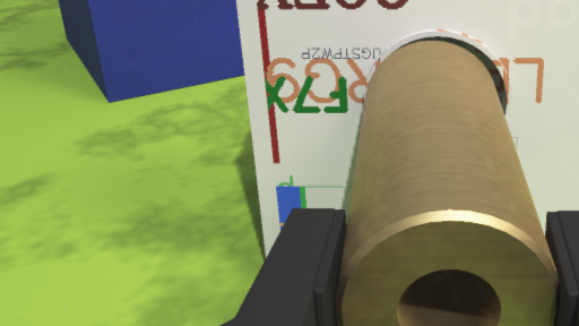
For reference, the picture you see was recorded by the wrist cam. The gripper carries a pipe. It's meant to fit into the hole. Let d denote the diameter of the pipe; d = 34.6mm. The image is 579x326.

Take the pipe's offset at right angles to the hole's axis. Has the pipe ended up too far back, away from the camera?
No
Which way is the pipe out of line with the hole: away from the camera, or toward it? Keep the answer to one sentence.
It is out of line toward the camera.
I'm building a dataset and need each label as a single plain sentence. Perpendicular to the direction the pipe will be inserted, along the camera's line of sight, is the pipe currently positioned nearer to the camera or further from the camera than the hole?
It is positioned nearer to the camera.
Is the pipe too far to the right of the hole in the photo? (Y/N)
N
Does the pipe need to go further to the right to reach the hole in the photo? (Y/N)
Y
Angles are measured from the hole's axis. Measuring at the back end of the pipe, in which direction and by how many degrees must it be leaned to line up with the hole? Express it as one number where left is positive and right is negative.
+3°
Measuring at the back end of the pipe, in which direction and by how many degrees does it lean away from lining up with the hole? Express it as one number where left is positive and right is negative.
-3°
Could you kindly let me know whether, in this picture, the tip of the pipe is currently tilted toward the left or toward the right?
The tip is tilted toward the left.
